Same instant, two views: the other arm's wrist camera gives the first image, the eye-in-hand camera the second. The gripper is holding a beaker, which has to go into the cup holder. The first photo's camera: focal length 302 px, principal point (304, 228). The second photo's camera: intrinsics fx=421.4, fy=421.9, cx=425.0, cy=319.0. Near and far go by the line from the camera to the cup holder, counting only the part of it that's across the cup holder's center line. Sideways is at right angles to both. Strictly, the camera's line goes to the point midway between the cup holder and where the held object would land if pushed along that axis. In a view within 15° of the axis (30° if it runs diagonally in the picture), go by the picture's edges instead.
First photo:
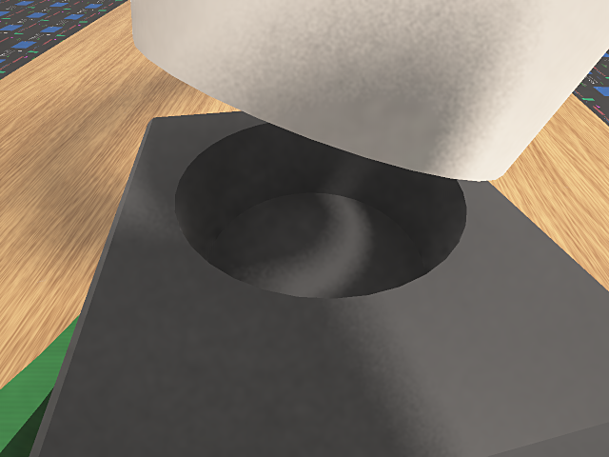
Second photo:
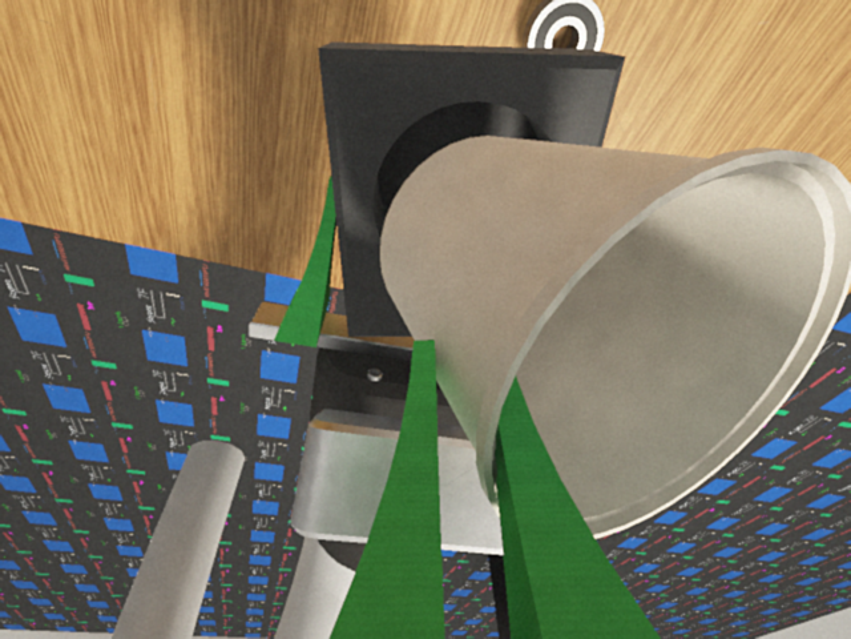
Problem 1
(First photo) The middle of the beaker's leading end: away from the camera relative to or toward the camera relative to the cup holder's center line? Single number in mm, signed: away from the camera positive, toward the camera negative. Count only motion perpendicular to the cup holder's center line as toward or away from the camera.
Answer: -2.7
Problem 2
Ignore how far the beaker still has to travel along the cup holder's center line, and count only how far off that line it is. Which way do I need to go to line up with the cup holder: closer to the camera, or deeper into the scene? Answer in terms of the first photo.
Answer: Deeper into the scene.
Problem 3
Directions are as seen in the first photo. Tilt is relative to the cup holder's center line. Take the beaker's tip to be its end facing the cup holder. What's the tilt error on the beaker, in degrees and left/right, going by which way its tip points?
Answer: 16.3° left
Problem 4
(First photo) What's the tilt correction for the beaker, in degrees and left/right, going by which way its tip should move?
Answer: 16.3° right
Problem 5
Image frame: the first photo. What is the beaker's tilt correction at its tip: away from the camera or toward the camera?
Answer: The tip needs 11.7° away from the camera.
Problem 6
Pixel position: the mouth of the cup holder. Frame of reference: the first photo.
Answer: (319, 178)
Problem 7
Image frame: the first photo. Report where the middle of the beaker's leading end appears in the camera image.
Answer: (330, 92)
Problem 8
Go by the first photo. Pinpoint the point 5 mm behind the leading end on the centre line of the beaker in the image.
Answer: (344, 53)
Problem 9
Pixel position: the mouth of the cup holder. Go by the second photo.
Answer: (469, 207)
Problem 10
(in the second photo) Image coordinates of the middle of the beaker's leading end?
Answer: (477, 245)
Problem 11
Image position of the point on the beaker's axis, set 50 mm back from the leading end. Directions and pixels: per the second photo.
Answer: (641, 359)
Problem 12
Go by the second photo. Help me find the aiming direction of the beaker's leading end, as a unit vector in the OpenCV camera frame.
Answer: [-0.36, -0.47, 0.81]
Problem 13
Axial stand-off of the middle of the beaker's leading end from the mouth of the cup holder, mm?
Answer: 16.3 mm
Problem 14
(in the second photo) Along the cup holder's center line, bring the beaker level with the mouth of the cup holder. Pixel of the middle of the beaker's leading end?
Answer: (468, 218)
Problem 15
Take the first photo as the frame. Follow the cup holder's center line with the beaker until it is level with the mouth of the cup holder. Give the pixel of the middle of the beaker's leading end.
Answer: (324, 187)
